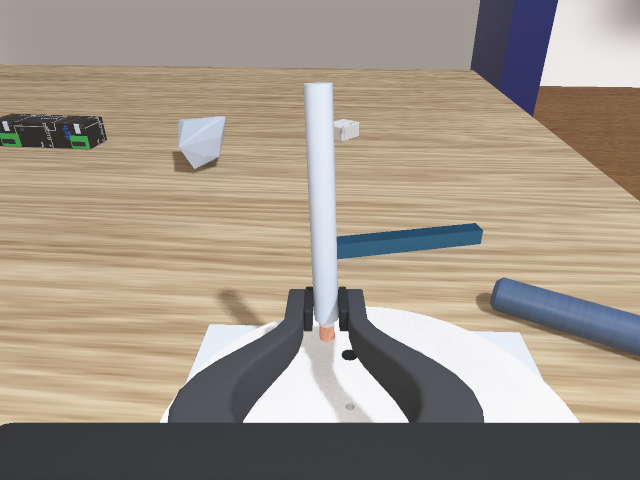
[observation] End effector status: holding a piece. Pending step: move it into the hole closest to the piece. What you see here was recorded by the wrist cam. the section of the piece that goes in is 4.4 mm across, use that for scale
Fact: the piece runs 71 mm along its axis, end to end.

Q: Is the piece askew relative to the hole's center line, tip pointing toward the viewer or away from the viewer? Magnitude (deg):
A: Toward, 8°
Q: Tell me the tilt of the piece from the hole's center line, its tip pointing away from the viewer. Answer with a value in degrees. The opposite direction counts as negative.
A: -8
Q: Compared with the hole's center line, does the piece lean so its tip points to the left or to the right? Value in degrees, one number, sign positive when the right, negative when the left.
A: 2
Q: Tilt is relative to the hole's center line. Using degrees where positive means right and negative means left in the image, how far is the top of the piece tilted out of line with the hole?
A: -2°
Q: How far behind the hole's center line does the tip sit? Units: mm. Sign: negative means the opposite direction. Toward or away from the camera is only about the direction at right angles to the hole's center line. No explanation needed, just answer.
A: -1.2
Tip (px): [327, 337]
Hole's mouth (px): [349, 354]
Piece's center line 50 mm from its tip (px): [321, 169]
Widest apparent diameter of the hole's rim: 16 px
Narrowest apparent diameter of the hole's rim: 11 px
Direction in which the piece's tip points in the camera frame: [0.03, 0.93, 0.36]
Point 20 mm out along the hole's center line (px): [351, 301]
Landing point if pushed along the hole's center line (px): [327, 357]
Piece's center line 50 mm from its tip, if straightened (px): [327, 177]
